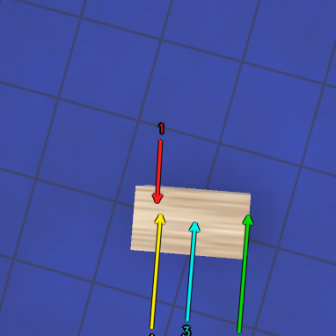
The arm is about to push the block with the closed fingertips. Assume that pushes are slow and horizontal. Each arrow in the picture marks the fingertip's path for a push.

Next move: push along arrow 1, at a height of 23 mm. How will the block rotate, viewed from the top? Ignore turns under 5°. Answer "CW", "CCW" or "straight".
CCW
